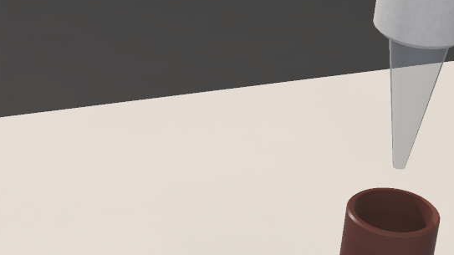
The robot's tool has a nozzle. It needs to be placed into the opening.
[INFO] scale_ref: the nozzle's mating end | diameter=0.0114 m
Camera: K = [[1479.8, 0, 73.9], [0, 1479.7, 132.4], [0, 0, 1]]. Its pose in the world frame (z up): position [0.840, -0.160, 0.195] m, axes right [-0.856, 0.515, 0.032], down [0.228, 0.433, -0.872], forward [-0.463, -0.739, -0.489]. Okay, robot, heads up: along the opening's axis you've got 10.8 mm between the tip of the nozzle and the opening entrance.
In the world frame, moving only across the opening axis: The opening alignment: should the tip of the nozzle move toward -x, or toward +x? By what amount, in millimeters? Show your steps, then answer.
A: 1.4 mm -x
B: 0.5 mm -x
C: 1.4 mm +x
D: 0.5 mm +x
Move to the right ≈ 0.3 mm, along [-0.69, 0.72, 0.00]
Move away from the viewer ≈ 1.6 mm, along [-0.72, -0.69, 0.00]
x: 0.3 × -0.69 + 1.6 × -0.72 = -1.4 mm
=> A
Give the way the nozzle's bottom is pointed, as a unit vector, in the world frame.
[0.00, 0.00, -1.00]
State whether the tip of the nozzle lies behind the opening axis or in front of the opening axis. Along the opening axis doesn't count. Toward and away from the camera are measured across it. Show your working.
Bottom at (398, 166), opening at (393, 210)
Gap along the axis ≈ 10.8 mm
Pushed straight in, it lands at (391, 214)
Its miss has a component of 4.2 px toward the viewer
Scale that way ≈ 2.67 px/mm
Offset = 4.2 / 2.67 = 1.6 mm
=> In front
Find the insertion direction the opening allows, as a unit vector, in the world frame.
[0.00, 0.00, -1.00]
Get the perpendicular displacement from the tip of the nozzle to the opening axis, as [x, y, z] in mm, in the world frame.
[-1.3, -0.9, 0.0]
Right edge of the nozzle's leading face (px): (405, 167)
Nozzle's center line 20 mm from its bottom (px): (414, 72)
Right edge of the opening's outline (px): (433, 217)
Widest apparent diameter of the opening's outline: 81 px
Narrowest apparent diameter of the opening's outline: 41 px
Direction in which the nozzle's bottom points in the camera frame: [-0.03, 0.87, 0.49]
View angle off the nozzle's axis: 61°
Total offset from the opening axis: 1.6 mm
